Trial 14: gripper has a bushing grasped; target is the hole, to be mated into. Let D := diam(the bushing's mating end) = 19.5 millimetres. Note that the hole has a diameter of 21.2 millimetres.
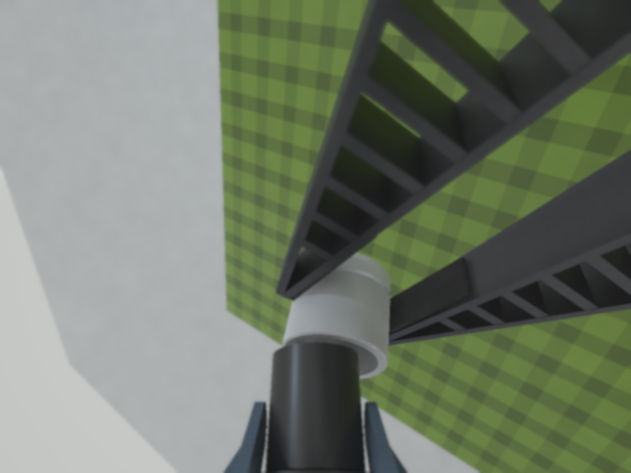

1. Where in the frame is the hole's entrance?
(333, 358)
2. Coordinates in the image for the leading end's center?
(315, 356)
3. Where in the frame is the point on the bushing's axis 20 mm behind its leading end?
(315, 458)
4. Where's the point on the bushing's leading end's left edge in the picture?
(272, 356)
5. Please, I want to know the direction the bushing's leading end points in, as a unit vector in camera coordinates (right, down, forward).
[0.00, -0.82, 0.57]
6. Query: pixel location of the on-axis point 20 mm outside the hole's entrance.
(320, 452)
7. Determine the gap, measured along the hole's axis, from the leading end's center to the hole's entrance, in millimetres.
2.0 mm
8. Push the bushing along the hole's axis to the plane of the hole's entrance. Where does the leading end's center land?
(316, 348)
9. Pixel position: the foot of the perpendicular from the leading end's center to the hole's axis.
(332, 366)
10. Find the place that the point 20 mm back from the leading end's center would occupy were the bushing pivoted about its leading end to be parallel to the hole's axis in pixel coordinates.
(298, 455)
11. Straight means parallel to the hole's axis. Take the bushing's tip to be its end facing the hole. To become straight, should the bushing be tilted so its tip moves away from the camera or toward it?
It should be tilted so its tip moves away from the camera.
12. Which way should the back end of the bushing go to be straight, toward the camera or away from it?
Toward the camera, by 6°.
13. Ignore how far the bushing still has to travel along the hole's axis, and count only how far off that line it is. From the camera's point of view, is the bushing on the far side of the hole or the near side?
The near side
